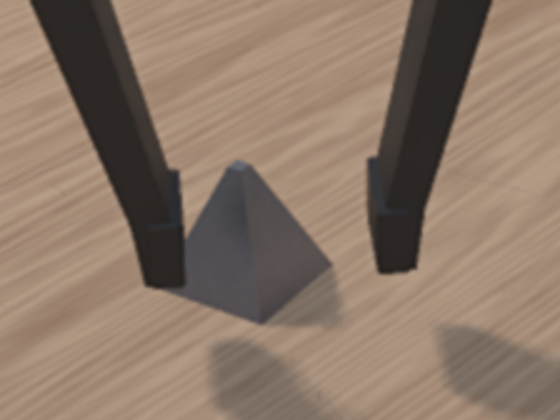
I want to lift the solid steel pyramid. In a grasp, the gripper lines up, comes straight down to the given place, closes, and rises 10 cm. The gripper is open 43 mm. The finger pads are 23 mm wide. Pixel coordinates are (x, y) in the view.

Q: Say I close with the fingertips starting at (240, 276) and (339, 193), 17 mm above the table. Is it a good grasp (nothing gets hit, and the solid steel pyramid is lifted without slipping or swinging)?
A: Yes
